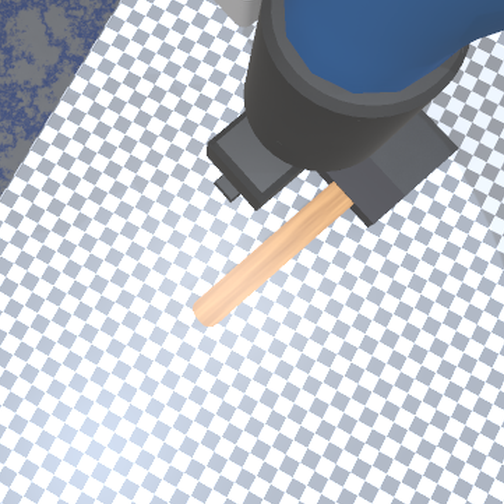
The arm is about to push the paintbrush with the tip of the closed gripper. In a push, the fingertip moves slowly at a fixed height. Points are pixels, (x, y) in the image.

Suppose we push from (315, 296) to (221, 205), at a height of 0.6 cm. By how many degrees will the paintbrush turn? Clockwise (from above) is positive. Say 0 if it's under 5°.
31
